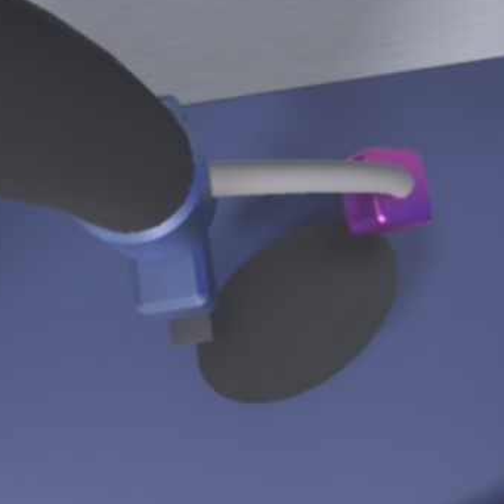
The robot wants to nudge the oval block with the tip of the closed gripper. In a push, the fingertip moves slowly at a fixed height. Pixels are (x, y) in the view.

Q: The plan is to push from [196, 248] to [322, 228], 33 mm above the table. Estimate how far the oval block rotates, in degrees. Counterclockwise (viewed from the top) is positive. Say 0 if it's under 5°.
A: -11
